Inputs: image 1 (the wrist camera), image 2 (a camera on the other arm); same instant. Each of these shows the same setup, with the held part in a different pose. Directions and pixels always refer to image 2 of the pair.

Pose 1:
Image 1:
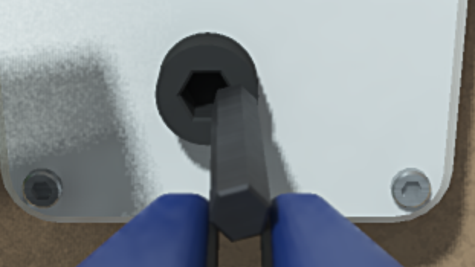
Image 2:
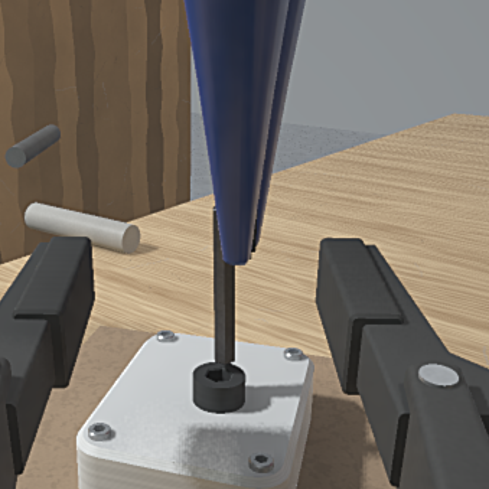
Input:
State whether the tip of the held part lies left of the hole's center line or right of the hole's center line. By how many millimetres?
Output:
1 mm right
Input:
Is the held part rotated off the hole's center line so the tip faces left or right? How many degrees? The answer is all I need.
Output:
2° right
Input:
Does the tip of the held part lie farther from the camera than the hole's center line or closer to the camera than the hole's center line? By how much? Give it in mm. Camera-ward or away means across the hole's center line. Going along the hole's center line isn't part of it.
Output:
3 mm farther
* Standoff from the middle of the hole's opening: 2 mm

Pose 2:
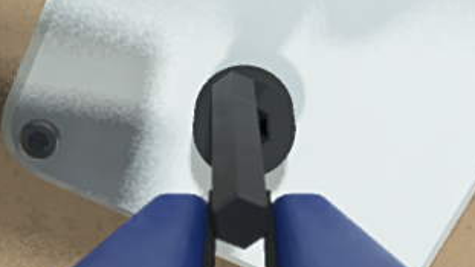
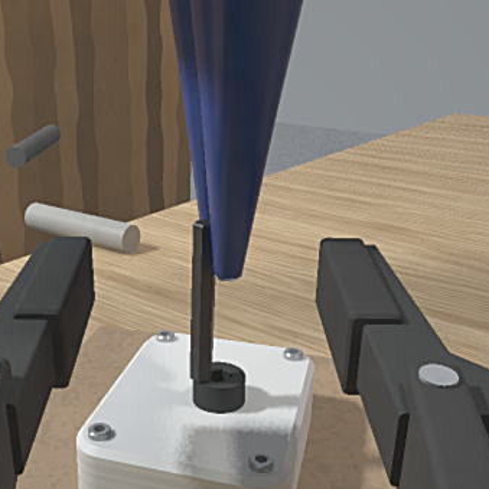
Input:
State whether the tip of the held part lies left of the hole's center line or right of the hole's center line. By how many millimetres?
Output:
4 mm left
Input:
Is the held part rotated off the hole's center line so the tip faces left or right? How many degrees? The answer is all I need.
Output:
1° left
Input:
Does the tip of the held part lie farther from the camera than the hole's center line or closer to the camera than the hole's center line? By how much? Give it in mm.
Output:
2 mm closer
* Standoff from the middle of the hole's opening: 0 mm

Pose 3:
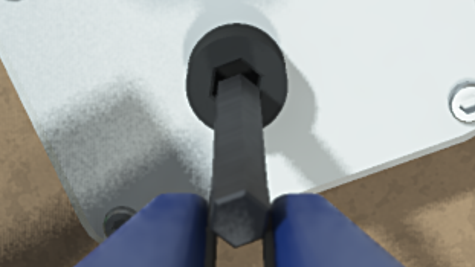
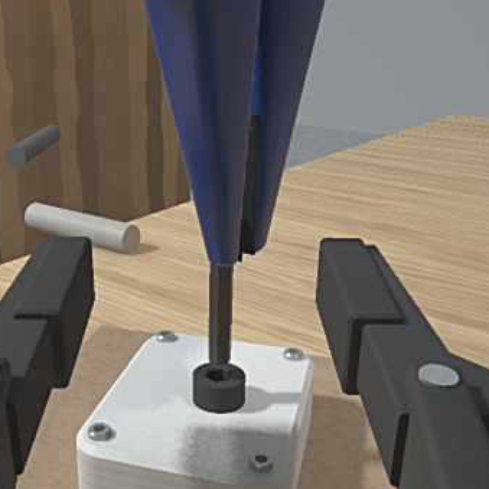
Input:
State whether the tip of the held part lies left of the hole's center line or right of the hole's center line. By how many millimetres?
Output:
0 mm
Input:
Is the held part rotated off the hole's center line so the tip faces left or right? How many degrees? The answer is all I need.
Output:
0°
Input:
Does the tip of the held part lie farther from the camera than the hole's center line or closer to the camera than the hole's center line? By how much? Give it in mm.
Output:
0 mm
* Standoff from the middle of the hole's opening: 4 mm

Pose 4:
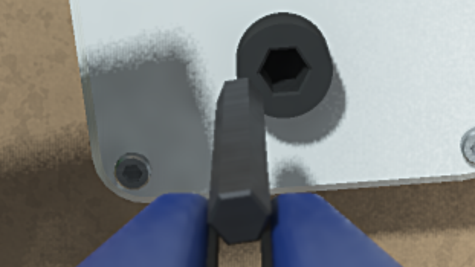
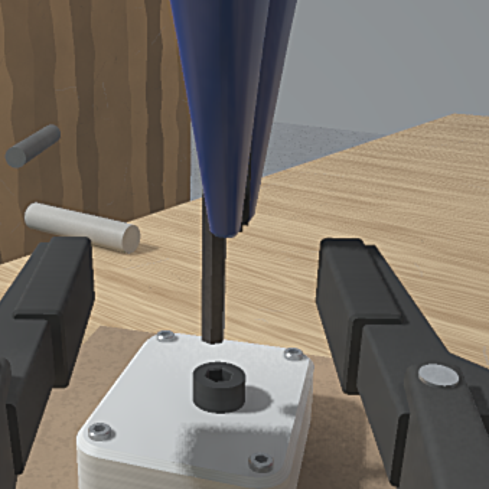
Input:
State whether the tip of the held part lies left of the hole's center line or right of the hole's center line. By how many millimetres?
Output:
2 mm left
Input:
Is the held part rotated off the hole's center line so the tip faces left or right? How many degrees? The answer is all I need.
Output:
0°
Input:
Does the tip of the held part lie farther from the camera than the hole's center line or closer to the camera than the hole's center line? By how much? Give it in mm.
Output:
5 mm closer
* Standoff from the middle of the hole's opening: 11 mm

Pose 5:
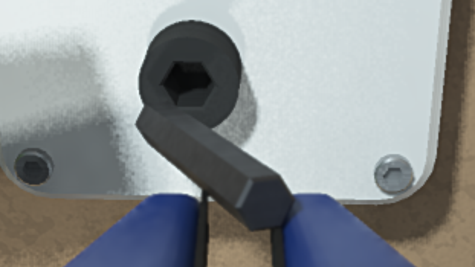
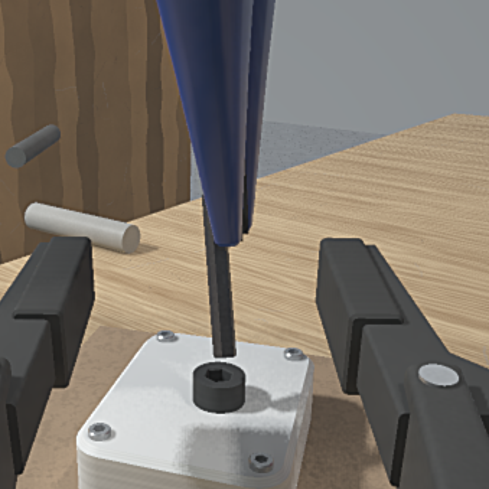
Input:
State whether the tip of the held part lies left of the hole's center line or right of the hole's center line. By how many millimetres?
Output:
1 mm right
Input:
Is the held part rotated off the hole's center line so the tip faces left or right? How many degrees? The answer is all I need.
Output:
6° right
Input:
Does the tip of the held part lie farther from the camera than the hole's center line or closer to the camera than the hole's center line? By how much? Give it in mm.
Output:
3 mm closer
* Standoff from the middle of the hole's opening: 6 mm

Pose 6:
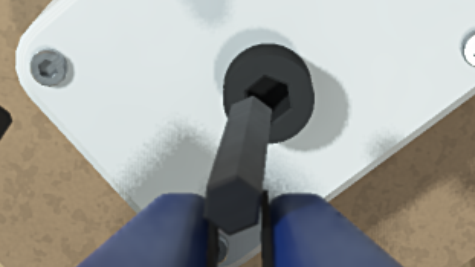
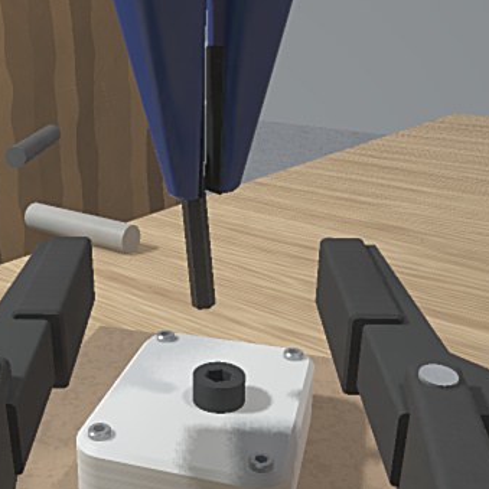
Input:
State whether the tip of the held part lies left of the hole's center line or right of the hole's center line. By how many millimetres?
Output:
4 mm left
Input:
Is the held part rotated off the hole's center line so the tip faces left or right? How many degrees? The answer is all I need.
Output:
6° right
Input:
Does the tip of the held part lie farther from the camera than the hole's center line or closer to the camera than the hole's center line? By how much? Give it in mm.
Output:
1 mm farther
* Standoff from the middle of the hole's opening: 16 mm
